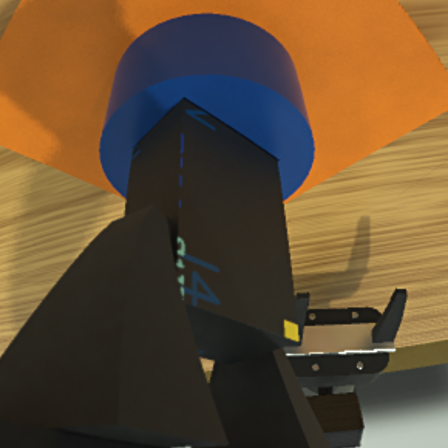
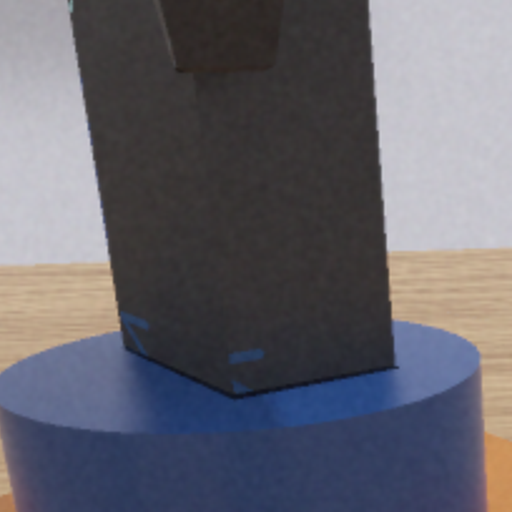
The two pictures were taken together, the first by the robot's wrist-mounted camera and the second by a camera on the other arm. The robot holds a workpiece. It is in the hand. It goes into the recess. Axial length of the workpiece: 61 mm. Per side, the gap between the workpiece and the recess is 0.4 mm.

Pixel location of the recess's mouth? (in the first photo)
(207, 152)

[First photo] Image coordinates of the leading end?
(206, 153)

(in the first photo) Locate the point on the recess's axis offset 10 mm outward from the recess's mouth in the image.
(207, 176)

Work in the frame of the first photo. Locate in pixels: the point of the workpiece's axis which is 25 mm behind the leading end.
(207, 216)

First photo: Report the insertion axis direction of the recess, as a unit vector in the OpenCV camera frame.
[0.00, -0.90, 0.43]

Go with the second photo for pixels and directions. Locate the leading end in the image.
(255, 355)

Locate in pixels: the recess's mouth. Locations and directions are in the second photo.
(256, 357)

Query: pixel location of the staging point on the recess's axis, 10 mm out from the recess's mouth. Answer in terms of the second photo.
(248, 290)

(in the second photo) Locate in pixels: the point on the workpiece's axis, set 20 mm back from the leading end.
(238, 217)

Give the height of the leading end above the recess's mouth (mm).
0.3 mm

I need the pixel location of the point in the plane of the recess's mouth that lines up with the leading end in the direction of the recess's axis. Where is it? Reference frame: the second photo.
(255, 357)

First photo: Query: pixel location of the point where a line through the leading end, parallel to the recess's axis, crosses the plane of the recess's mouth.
(206, 152)

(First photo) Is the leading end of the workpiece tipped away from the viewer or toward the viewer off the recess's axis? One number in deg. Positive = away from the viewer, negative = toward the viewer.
0

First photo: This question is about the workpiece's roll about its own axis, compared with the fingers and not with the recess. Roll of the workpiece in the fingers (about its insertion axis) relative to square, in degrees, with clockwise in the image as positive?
-19°

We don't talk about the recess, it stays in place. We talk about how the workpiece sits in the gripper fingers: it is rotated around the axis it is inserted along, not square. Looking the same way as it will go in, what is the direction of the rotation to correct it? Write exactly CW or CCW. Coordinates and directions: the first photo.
CW
